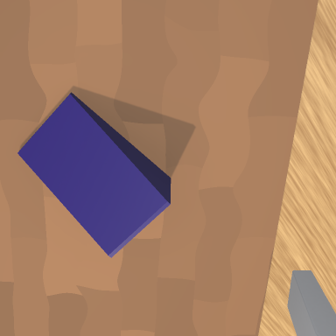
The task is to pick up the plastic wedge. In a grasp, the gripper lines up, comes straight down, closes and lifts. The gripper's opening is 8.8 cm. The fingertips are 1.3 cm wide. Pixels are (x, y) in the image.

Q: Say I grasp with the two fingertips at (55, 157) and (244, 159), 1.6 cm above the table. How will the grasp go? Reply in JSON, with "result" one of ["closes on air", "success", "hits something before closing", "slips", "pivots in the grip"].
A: {"result": "slips"}
